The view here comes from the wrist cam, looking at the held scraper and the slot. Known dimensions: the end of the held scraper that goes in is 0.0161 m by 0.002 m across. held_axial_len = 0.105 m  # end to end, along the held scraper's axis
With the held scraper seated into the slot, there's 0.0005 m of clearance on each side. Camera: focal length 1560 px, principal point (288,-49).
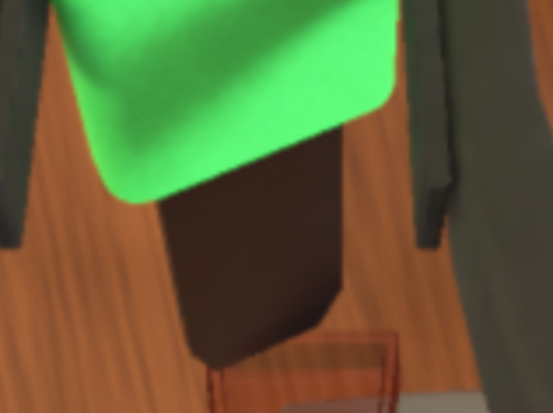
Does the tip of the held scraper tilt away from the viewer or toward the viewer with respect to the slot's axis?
away
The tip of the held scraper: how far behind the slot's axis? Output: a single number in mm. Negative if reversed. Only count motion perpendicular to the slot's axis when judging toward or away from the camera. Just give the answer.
+0.1
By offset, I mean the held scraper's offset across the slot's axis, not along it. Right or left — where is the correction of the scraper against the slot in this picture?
Right
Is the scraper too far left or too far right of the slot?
left
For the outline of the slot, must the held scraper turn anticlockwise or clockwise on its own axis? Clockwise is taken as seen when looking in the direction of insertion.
clockwise
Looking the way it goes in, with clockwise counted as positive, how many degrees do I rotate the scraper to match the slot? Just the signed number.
+24.4
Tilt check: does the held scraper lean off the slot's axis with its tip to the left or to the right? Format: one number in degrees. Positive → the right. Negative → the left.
+1.6
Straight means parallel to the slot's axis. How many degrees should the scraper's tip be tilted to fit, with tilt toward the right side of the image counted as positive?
-1.6°
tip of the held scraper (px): (266,345)
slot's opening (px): (303,355)
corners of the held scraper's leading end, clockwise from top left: (213,363), (315,318), (319,327), (217,372)
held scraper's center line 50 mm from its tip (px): (241,91)
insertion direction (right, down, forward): [0.00, 0.63, 0.77]
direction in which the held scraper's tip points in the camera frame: [0.03, 0.59, 0.81]
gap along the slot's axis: 2.2 mm
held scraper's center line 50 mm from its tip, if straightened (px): (259,60)
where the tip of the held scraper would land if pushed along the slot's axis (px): (266,354)
